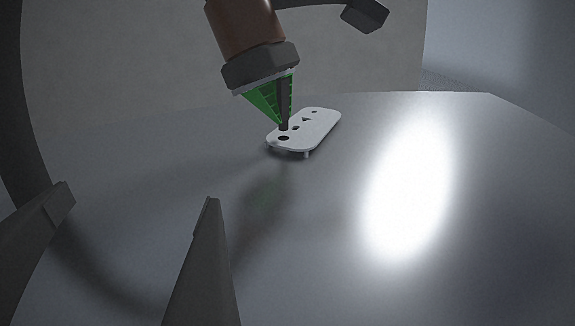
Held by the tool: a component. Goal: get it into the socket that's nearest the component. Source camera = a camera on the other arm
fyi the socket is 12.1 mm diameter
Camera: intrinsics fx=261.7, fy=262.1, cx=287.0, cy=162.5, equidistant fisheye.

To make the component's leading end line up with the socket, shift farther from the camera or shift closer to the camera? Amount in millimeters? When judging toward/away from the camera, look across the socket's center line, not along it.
Can't tell exactly from this view: probably between 2.0 mm closer and 9.0 mm farther. I'd look again from closer, or from another side.
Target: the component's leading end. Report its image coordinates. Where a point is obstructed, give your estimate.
(283,129)
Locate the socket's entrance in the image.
(283,138)
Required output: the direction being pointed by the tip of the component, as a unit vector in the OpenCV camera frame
[0.00, 0.86, 0.51]
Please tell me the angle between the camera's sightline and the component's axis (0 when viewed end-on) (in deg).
66.6
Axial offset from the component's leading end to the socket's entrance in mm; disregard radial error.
10.3 mm
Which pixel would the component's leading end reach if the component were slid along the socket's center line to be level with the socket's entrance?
(283,138)
